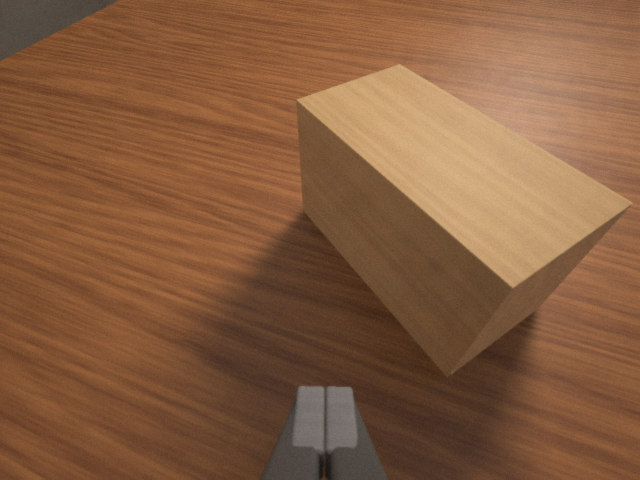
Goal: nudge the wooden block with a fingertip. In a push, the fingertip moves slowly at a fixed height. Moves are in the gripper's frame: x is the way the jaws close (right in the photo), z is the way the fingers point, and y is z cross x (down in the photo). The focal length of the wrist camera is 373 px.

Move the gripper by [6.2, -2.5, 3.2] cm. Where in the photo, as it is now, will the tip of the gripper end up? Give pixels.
[512, 272]

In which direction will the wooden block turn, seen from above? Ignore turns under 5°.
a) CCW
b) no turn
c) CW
a

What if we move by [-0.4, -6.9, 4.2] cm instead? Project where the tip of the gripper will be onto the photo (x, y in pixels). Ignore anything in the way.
[314, 137]

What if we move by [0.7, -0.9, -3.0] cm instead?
[365, 457]

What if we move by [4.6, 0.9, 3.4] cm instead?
[454, 362]

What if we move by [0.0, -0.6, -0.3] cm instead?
[324, 383]
